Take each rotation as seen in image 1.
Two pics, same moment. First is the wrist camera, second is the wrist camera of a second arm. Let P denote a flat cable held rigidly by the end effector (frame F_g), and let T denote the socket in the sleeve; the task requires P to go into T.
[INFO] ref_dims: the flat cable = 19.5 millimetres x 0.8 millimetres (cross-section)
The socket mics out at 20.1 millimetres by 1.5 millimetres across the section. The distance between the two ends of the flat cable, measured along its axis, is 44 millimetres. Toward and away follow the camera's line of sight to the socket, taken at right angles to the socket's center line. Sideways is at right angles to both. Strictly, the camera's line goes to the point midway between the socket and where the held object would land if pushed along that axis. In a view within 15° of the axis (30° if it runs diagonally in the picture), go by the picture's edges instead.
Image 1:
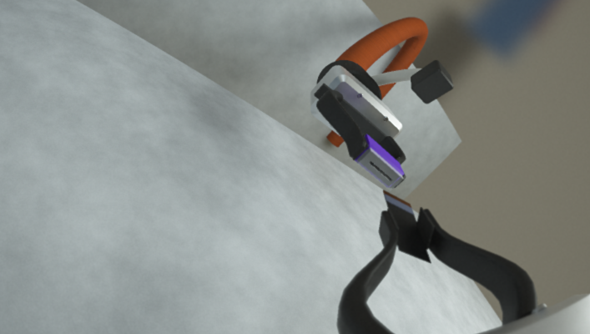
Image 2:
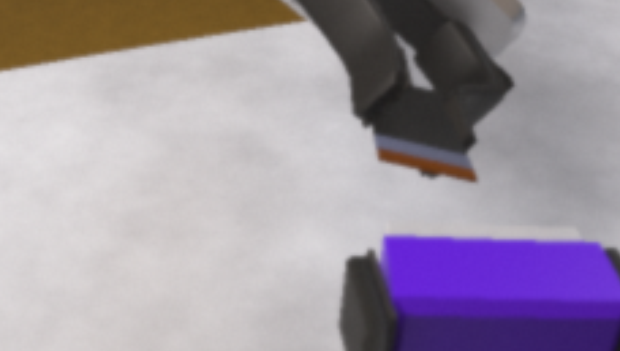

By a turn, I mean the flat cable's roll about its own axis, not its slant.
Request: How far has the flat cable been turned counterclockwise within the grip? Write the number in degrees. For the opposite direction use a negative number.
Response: -28
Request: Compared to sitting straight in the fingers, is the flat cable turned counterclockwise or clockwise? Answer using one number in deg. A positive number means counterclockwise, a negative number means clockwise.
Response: -28
